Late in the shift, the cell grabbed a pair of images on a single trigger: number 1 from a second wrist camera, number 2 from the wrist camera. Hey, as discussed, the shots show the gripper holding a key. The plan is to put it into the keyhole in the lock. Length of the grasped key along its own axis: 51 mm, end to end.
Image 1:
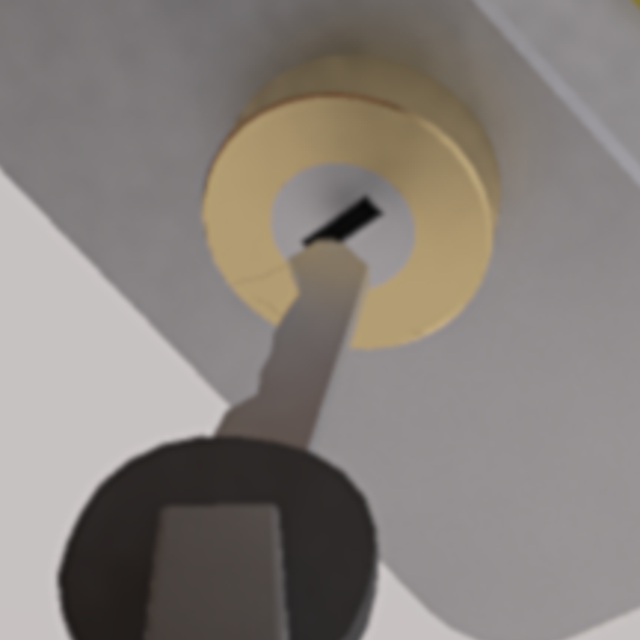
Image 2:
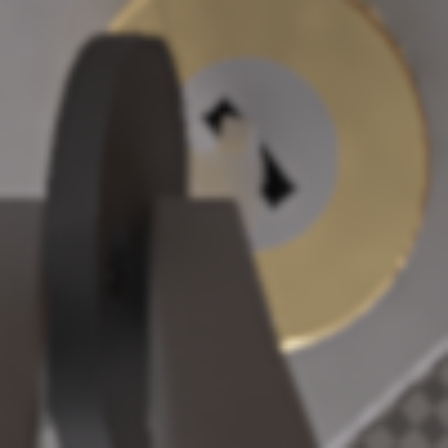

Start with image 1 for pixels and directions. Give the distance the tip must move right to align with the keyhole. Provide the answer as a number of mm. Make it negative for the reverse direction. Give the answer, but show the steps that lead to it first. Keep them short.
Tip at [332, 250], keyhole at [341, 227]
Gap along the axis ≈ 4.6 mm
Pushed straight in, it lands at [340, 228]
Its miss has a component of 0.4 px left
Scale that way ≈ 10.1 px/mm
Offset = 0.4 / 10.1 = 0.0 mm
So: 0.0
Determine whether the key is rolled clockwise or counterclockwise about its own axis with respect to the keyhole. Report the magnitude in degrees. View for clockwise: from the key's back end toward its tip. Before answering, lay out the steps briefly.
Across its tip, its midline runs from [319, 249] to [345, 252]
Matched to the keyhole, that would run from [323, 256] to [341, 245]
So it's rolled about 40° clockwise
So: 40° clockwise
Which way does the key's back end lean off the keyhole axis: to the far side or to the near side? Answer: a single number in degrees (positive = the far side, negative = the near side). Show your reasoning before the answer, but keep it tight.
Tip at [332, 250]
30 mm back along its center line: [248, 482]
If it were straight, that would be at [262, 433]
The difference has a component of 55.2 px to the far side
At about 9.52 px/mm, that's 55.2 / 9.52 = 5.8 mm
Its back end leans asin(5.8 / 30) = 11° that way, so its tip points to the near side
So: 11
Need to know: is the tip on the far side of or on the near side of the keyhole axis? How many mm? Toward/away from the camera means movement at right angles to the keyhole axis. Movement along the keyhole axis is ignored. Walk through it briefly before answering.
Tip at [332, 250], keyhole at [341, 227]
Gap along the axis ≈ 4.6 mm
Pushed straight in, it lands at [340, 228]
Its miss has a component of 0.9 px to the far side
Scale that way ≈ 8.59 px/mm
Offset = 0.9 / 8.59 = 0.1 mm
So: 0.1 mm to the far side
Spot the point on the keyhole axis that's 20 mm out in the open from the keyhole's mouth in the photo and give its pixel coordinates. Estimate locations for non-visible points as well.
[300, 334]
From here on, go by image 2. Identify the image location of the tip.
[247, 163]
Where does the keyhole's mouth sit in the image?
[249, 152]
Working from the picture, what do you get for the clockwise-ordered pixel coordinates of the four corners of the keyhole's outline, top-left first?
[200, 117], [225, 94], [298, 188], [272, 212]
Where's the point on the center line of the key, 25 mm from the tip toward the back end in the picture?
[173, 209]
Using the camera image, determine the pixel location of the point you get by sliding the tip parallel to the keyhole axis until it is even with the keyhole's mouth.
[248, 151]
